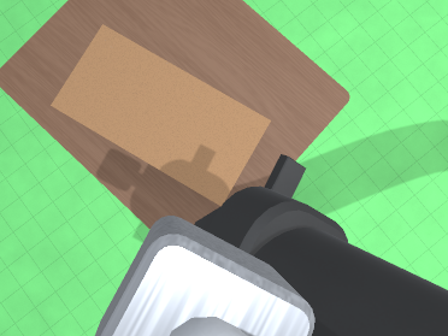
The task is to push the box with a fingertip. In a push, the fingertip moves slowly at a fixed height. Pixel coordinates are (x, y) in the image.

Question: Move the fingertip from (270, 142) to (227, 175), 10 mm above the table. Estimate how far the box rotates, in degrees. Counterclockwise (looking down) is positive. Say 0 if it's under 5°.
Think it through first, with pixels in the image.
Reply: In the image, it goes mostly left.
The center of mass is at (165, 121). Projected to the push's height, it's at (169, 126).
The push's line passes below the center of mass.
Pushing left, below the center of mass, turns it clockwise.
Answer: -9
